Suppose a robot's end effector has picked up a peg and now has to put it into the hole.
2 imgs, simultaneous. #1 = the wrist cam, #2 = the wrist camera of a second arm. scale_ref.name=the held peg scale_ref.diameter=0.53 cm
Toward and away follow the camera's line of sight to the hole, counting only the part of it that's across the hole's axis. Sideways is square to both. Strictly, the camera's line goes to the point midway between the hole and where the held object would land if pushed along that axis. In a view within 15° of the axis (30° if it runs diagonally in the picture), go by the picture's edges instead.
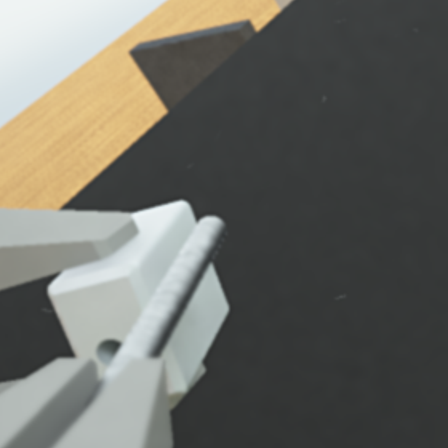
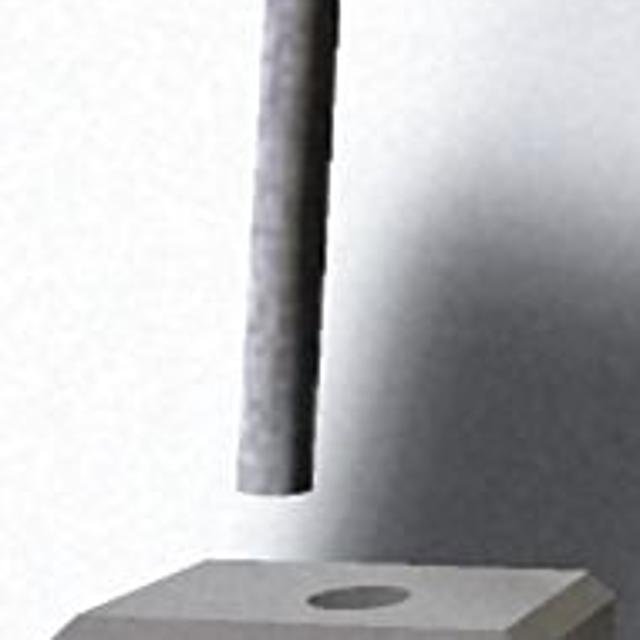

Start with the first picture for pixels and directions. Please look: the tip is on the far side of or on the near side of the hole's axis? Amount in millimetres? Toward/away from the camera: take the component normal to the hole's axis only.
32 mm to the near side
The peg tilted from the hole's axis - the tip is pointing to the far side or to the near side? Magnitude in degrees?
2° to the near side
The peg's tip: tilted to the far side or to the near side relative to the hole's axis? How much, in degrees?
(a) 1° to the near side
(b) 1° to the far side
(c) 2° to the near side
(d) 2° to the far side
c
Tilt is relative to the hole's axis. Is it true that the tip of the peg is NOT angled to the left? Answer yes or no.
no
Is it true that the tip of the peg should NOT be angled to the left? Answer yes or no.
yes
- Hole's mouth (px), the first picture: (112, 353)
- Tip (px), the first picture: (211, 229)
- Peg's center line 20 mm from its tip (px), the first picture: (179, 285)
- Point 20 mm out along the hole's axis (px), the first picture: (67, 415)
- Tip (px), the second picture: (274, 488)
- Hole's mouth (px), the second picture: (360, 597)
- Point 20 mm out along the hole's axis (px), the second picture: (363, 257)
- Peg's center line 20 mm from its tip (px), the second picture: (290, 213)
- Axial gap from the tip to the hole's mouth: 1 mm
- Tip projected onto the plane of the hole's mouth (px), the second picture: (274, 501)
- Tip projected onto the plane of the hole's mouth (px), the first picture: (213, 227)
